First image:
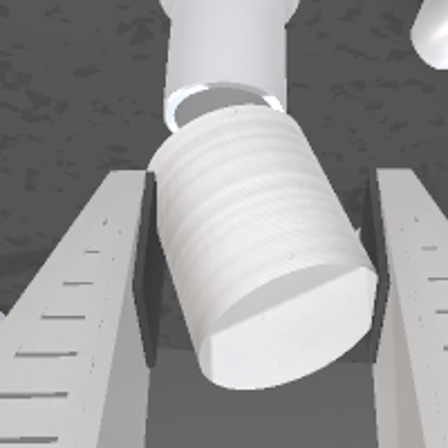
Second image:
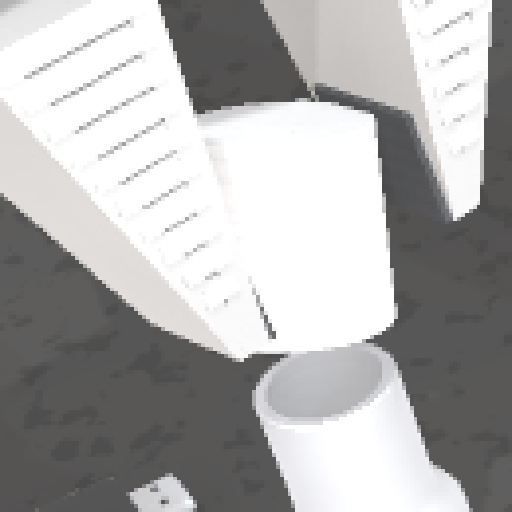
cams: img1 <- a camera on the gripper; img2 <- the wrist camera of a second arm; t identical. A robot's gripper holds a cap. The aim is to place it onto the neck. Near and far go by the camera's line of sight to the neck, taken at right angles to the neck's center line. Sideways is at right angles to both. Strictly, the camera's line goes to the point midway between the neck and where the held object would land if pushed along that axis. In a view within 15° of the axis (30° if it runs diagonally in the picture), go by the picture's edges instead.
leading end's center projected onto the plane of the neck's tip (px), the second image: (321, 377)
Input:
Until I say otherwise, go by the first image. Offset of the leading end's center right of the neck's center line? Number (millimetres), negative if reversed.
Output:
0
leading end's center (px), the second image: (301, 325)
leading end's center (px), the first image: (226, 165)
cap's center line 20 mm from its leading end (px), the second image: (282, 161)
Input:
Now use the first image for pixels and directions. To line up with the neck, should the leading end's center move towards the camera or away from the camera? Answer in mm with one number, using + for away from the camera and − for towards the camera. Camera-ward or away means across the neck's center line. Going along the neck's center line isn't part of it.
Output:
1
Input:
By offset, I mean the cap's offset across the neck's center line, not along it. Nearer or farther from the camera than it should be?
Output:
nearer
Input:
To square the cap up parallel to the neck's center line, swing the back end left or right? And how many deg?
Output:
left, 19°
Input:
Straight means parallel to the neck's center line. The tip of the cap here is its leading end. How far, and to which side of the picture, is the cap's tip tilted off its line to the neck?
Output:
19° to the left
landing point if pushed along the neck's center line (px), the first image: (227, 113)
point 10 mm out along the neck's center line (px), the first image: (222, 182)
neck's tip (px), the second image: (324, 382)
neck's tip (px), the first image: (225, 118)
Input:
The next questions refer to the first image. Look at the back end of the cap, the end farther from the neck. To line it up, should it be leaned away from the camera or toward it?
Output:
Away
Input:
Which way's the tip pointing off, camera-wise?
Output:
Away from the camera.
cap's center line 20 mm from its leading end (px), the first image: (279, 293)
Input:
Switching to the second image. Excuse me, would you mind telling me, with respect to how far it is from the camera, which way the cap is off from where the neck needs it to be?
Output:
Too far from the camera
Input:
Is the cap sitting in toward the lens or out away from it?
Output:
out
